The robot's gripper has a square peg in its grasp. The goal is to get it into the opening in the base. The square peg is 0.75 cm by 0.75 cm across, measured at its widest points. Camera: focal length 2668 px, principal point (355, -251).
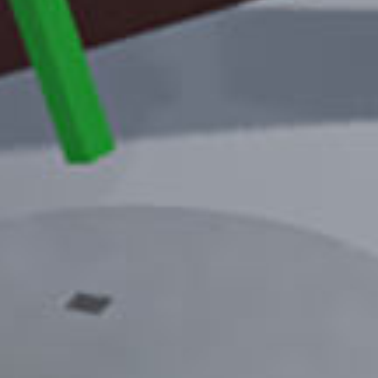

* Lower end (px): (91, 157)
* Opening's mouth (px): (87, 302)
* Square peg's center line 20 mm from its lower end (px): (60, 65)
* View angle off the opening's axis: 65°
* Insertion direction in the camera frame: [-0.04, 0.97, 0.23]
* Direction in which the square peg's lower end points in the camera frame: [0.31, 0.94, 0.12]
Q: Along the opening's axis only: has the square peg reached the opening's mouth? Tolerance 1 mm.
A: No
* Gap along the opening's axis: 31 mm
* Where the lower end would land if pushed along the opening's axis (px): (88, 296)
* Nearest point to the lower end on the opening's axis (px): (90, 162)
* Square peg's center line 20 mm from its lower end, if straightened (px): (93, 64)
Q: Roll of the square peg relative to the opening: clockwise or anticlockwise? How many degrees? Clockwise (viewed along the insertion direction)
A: Unclear from this view: somewhere between 47° clockwise and 2° clockwise. A closer look or another angle would help.
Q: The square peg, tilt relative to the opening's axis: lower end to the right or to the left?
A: Right
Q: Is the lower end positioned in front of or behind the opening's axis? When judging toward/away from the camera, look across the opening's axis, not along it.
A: Behind
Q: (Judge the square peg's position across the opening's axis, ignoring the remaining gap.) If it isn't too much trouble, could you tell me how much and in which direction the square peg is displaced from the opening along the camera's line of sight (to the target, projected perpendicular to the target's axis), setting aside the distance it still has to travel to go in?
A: 3 mm away from the camera
